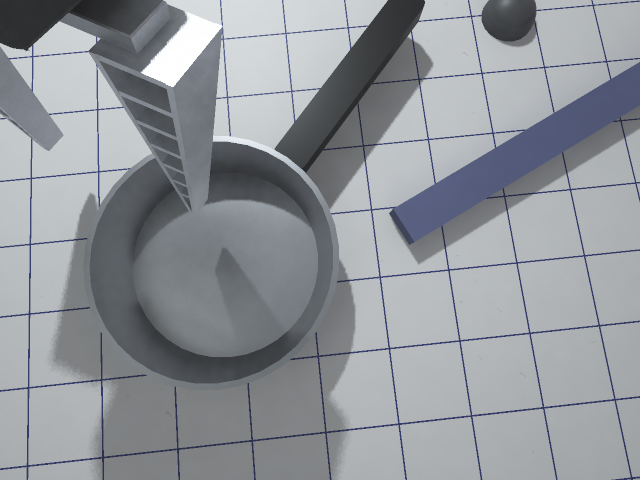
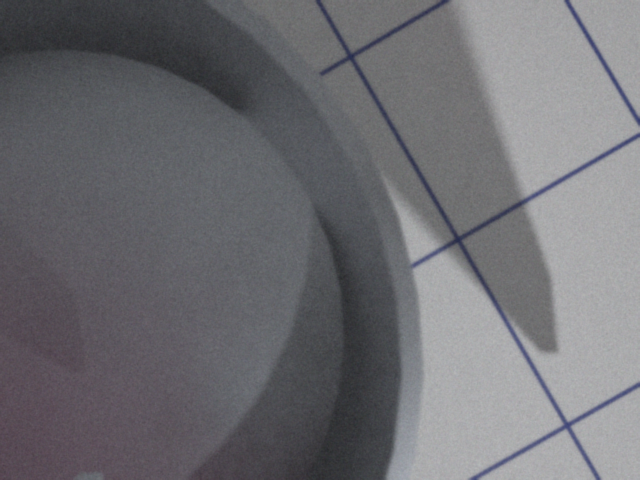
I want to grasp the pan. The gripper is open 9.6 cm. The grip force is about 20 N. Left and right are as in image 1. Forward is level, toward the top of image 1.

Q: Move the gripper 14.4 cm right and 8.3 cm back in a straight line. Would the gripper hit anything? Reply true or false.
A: true
